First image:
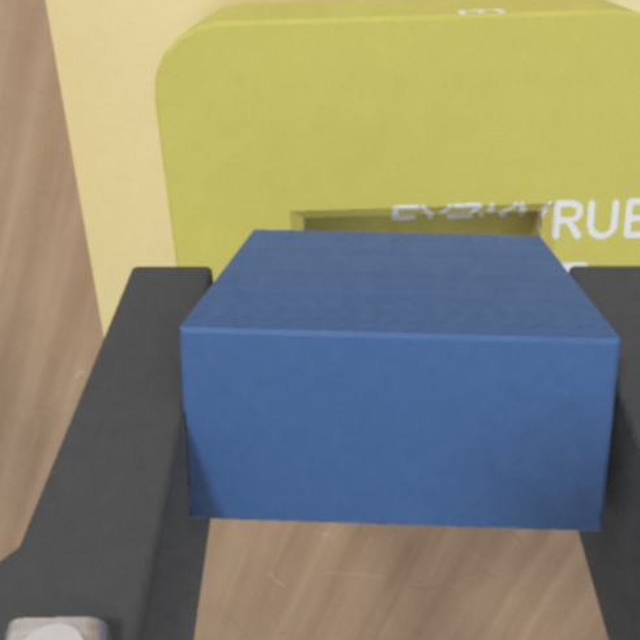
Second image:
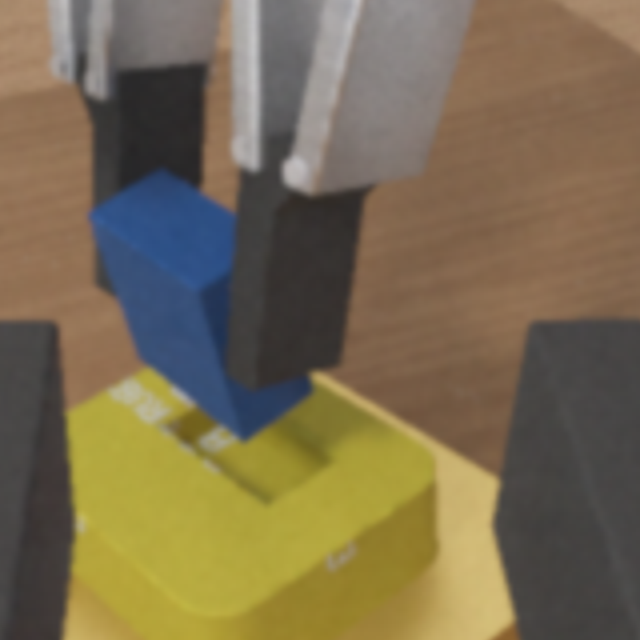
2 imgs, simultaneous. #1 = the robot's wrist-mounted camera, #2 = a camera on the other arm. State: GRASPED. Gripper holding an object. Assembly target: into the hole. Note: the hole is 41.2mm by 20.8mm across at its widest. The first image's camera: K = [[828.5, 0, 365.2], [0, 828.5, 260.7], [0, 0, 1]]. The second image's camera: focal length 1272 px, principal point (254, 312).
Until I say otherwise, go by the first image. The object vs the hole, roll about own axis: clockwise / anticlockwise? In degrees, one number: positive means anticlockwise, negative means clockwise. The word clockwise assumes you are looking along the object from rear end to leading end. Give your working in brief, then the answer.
Across its leading end, its midline runs from (258, 295) to (532, 302)
Matched to the hole, that would run from (258, 301) to (532, 296)
So it's rolled about 3° clockwise
Answer: -3
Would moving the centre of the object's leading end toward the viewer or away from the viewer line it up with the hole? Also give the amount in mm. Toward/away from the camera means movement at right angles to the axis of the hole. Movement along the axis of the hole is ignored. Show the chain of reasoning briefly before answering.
The first image: leading end at (394, 298), hole at (423, 274)
The second image: leading end at (224, 376), hole at (245, 436)
Let g be the gap along the axis, d the offset away from the first image's camera, and s the offset to the right in the first image
s ≈ -5.0 mm
In the first image it looks 2.8 mm out along the axis: 0.41 g + 0.91 d + 0.04 s = 2.8
In the second image it looks 13.8 mm out along the axis: 0.78 g + 0.41 d + 0.47 s = 13.8
Solving: g = 24.9 mm, d = -7.9 mm
Answer: 7.9 mm away
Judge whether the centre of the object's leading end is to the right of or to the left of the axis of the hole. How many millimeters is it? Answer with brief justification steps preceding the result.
Leading end at (394, 298), hole at (423, 274)
Gap along the axis ≈ 25.0 mm
Pushed straight in, it lands at (389, 235)
Its miss has a component of 29.0 px to the left
Scale that way ≈ 5.79 px/mm
Offset = 29.0 / 5.79 = 5.0 mm
Answer: 5.0 mm left
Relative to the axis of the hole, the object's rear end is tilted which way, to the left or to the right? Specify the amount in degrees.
1° left
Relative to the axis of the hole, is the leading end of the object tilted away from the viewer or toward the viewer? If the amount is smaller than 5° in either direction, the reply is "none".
away
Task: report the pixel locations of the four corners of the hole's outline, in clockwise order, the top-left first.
(302, 221), (544, 214), (538, 323), (309, 330)
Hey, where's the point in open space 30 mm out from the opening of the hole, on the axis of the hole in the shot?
(438, 360)
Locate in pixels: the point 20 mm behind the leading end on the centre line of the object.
(395, 347)
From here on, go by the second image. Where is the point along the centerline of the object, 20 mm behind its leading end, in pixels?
(203, 309)
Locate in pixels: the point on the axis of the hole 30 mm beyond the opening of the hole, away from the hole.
(231, 333)
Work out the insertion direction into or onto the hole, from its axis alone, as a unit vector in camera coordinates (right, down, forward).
[0.10, 0.83, 0.55]
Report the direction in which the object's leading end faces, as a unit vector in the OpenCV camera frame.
[0.20, 0.74, 0.64]
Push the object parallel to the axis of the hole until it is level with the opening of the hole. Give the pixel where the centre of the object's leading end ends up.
(236, 462)
